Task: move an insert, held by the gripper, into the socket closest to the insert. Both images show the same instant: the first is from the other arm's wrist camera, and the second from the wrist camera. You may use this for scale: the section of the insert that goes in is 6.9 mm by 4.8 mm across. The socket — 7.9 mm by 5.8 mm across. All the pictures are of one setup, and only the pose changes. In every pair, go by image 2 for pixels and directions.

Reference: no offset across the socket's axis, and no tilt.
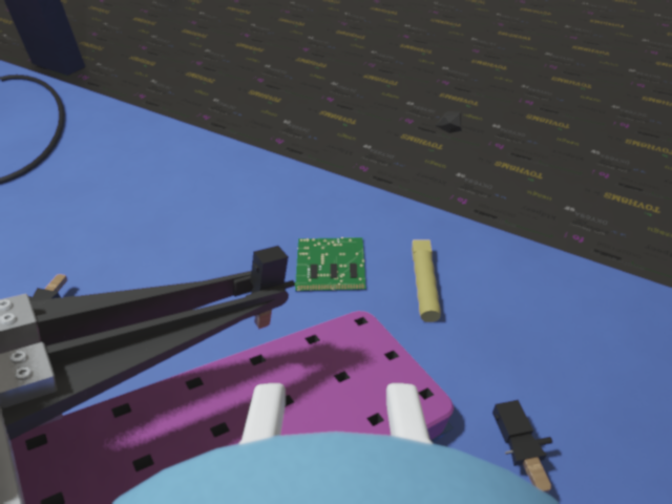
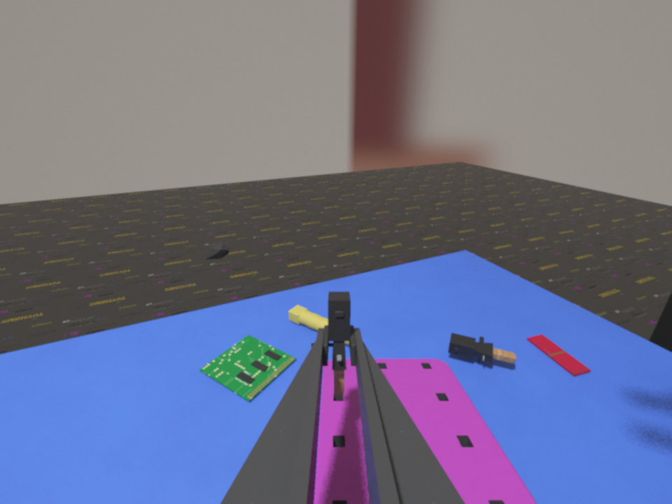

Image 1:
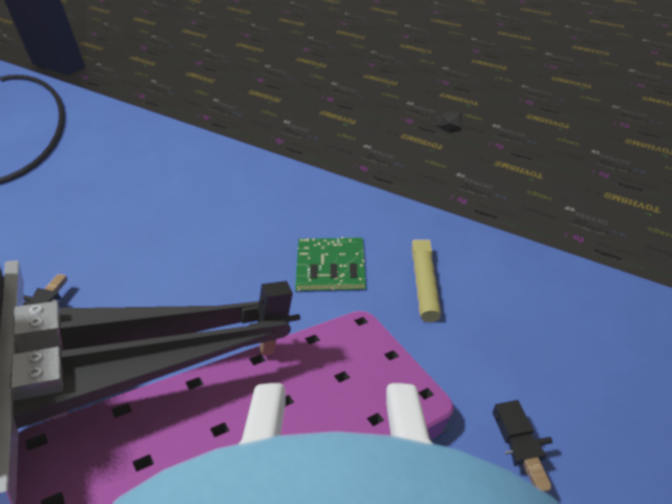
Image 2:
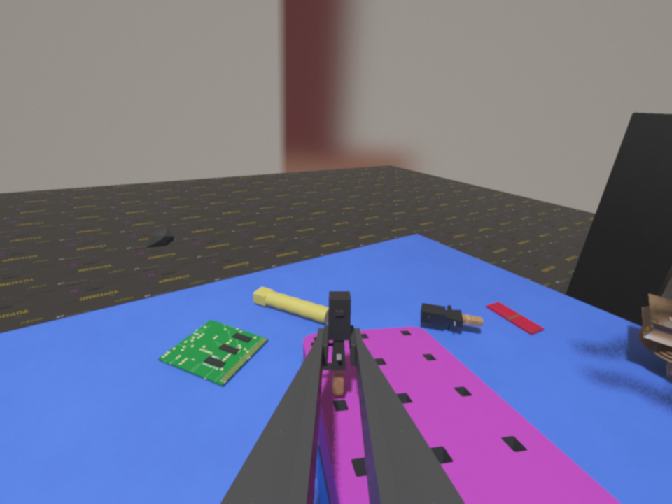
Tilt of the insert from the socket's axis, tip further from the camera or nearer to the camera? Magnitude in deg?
nearer, 1°
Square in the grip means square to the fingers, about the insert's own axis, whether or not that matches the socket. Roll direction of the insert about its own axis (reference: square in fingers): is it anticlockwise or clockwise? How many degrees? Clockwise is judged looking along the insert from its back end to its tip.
0°
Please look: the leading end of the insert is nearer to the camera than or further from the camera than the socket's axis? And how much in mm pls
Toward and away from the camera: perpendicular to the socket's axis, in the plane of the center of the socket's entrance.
further, 5.3 mm
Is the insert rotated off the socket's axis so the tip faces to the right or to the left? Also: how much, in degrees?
0°
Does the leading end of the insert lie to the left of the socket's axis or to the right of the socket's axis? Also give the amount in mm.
left, 1.3 mm
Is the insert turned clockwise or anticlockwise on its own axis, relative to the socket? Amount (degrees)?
clockwise, 11°
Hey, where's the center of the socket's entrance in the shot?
(340, 405)
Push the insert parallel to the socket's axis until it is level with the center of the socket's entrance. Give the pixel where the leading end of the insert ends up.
(337, 398)
